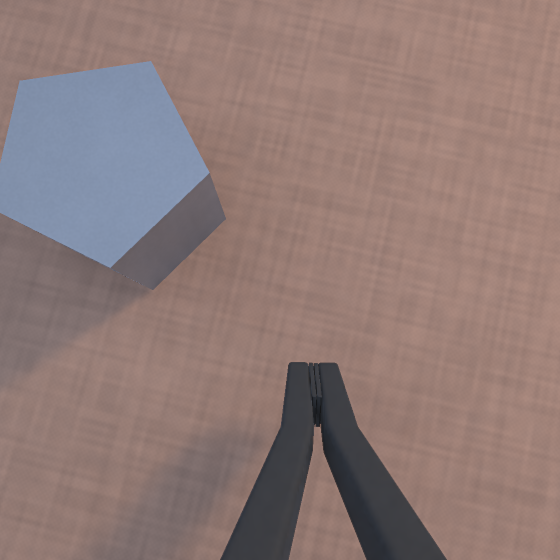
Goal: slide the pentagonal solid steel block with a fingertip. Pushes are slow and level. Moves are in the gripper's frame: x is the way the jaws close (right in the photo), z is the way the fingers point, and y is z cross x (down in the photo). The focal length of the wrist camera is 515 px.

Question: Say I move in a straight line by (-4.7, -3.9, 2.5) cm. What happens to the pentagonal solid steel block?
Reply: It slides along with almost no turn.

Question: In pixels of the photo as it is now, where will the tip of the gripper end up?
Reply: (141, 201)
